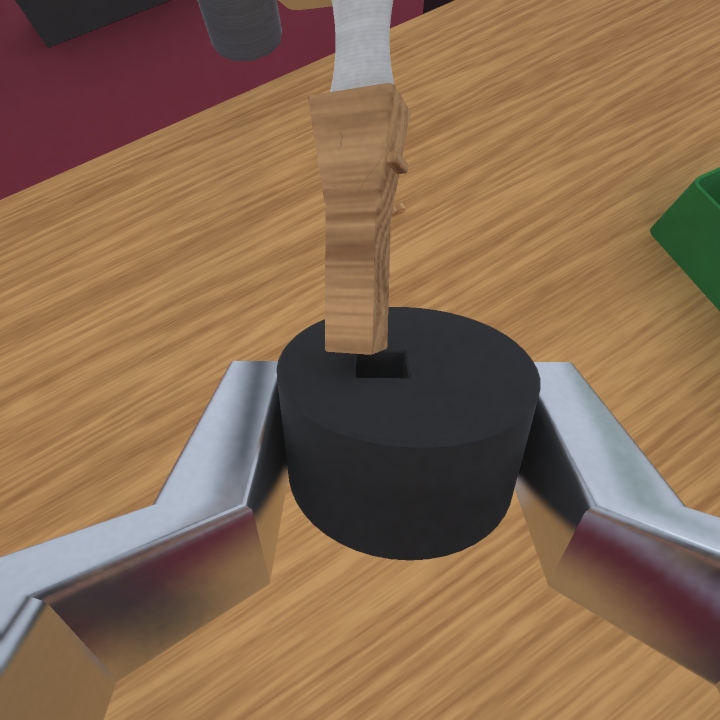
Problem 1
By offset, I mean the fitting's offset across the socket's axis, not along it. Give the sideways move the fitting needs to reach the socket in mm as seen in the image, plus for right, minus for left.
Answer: +3.0 mm

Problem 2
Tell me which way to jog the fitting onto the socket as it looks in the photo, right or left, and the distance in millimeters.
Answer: Right, 3.0 millimeters

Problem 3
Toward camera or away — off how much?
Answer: 1.3 mm toward the camera.

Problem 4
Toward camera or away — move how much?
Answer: 1.3 mm away from the camera.

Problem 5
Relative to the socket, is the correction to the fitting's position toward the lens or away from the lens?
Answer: Away from the lens

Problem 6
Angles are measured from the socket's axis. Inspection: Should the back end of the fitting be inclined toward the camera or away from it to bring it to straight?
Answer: The back end should be inclined 22.0° toward the camera.

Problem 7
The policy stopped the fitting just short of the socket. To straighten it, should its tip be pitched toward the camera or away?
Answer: Its tip should be pitched away from the camera.
